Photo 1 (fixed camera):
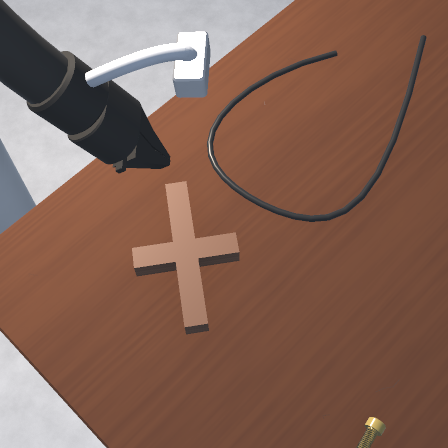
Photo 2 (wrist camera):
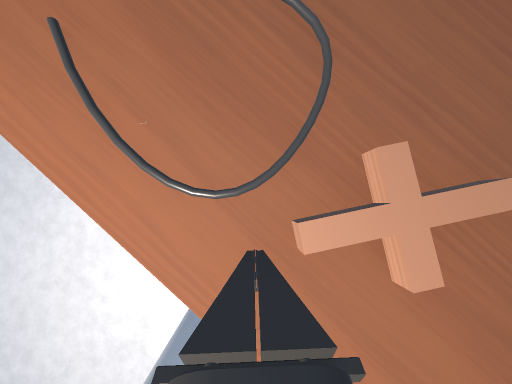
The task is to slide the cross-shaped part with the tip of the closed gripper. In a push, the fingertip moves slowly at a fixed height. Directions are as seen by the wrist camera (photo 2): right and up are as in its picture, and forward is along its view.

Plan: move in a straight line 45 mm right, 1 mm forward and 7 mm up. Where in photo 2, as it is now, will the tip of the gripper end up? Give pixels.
(317, 245)

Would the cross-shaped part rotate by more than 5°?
No.

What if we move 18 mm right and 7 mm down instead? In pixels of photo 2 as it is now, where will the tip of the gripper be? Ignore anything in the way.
(280, 264)
